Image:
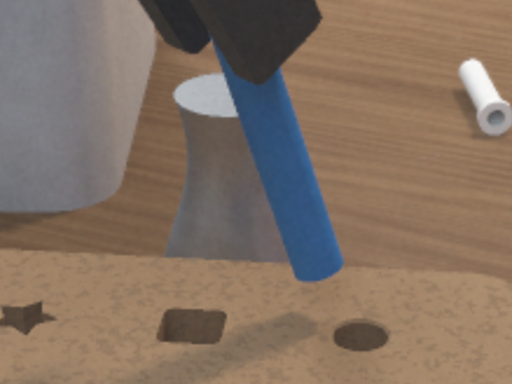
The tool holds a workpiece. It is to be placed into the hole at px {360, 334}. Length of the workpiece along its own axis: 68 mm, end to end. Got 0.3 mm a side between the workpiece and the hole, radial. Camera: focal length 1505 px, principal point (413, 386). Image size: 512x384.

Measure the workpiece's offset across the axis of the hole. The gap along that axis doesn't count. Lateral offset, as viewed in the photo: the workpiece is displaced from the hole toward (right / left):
Left
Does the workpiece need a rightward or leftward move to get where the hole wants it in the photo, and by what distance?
Rightward, 7 mm
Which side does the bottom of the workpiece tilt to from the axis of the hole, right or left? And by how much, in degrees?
17° right
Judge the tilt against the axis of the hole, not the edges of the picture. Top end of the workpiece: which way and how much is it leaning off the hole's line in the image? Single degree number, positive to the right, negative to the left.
-17°
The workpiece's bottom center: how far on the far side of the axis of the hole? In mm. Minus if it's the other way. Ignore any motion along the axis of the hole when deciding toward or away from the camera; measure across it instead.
8
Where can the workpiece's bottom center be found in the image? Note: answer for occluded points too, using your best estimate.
(318, 267)
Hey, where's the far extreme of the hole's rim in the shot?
(360, 320)
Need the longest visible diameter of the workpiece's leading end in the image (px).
51
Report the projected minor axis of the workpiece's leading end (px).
25
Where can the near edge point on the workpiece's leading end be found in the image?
(318, 281)
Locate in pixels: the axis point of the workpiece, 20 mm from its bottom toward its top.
(285, 168)
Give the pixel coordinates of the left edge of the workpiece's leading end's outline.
(294, 273)
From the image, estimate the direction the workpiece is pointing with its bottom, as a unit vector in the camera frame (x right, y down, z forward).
[0.25, 0.79, 0.57]
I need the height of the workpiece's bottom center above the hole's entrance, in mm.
9
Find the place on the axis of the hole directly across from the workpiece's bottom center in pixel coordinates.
(361, 291)
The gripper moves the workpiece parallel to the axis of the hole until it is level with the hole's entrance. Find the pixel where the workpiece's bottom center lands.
(318, 310)
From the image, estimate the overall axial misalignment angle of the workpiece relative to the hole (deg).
17
